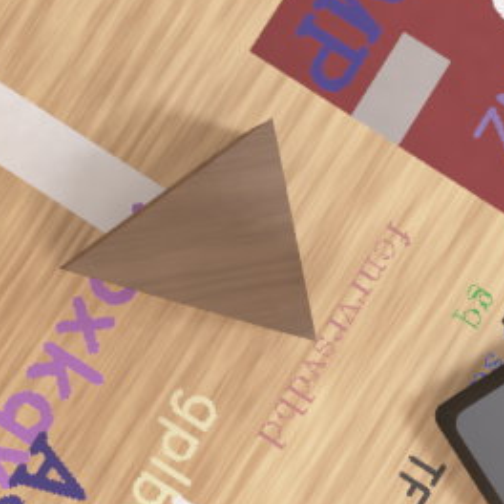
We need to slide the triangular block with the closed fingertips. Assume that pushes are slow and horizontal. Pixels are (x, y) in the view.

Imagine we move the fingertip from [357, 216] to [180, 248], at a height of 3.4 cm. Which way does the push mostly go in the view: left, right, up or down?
left

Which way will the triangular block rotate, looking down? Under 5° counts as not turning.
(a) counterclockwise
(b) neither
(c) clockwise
b
